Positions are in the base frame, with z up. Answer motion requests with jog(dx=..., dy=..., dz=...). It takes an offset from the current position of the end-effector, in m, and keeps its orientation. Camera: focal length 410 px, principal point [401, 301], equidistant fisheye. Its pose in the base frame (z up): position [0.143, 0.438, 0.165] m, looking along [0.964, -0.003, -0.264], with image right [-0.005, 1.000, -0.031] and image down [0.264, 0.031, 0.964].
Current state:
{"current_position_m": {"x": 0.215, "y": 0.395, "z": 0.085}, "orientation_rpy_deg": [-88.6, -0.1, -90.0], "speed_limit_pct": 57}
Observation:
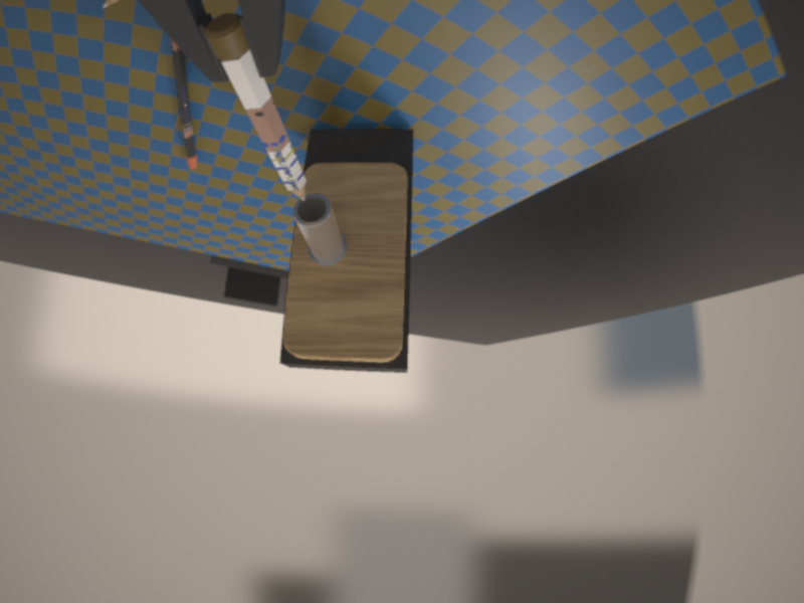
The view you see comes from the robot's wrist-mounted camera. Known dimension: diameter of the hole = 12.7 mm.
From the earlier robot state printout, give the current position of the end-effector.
{"x": 0.215, "y": 0.395, "z": 0.085}

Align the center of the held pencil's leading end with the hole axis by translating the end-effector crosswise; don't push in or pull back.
jog(dx=0.000, dy=0.003, dz=0.004)
